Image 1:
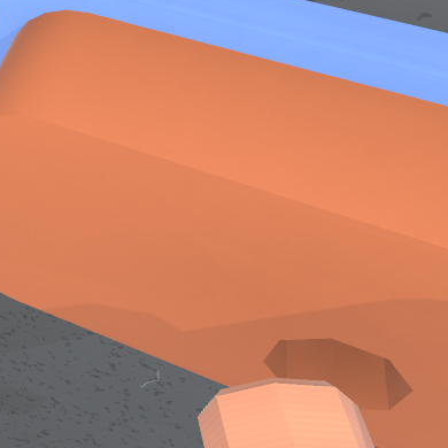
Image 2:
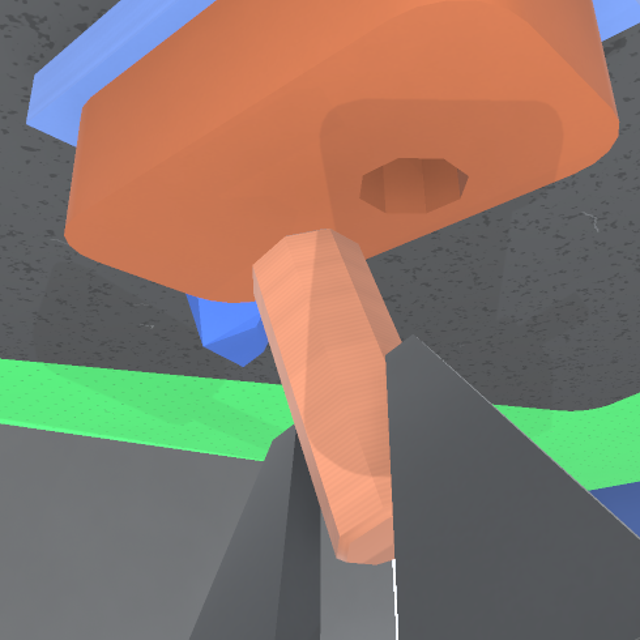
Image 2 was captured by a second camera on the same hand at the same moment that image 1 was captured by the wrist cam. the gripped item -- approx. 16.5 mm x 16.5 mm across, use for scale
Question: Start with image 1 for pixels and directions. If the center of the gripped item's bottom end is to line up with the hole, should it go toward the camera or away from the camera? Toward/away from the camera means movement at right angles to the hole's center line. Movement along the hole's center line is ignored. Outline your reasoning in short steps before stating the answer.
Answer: Image 1: leading end at (272, 402), hole at (334, 375)
Image 2: leading end at (304, 264), hole at (413, 187)
Let g be the gap along the axis, d the offset away from image 1's camera, and s the offset to the right in image 1
s ≈ -7.1 mm
In image 1 it looks 4.4 mm out along the axis: 0.87 g + 0.49 d + 0.02 s = 4.4
In image 2 it looks -17.5 mm across the axis (right is positive): 0.81 d + 0.58 s = -17.5
Solving: g = 14.5 mm, d = -16.5 mm
Answer: away
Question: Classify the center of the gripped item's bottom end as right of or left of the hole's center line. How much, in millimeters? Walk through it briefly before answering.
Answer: Leading end at (272, 402), hole at (334, 375)
Gap along the axis ≈ 14.3 mm
Pushed straight in, it lands at (275, 297)
Its miss has a component of 59.0 px left
Scale that way ≈ 8.34 px/mm
Offset = 59.0 / 8.34 = 7.1 mm
Answer: 7.1 mm left
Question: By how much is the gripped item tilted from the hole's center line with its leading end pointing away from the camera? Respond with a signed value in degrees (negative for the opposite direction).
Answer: -8
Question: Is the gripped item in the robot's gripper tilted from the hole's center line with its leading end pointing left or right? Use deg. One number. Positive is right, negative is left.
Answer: -19
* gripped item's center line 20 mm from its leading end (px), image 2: (344, 371)
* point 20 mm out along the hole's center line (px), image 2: (422, 299)
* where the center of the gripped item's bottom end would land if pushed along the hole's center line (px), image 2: (303, 184)
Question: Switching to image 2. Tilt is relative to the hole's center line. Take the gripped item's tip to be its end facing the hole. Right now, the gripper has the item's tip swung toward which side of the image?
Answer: Left
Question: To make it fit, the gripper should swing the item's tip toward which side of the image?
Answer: Right
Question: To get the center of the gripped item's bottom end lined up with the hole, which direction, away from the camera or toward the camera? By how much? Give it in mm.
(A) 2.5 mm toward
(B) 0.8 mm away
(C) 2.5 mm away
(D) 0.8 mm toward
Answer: C
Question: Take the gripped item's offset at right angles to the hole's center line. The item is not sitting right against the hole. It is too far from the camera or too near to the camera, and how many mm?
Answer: Too near to the camera, by 2.5 mm.
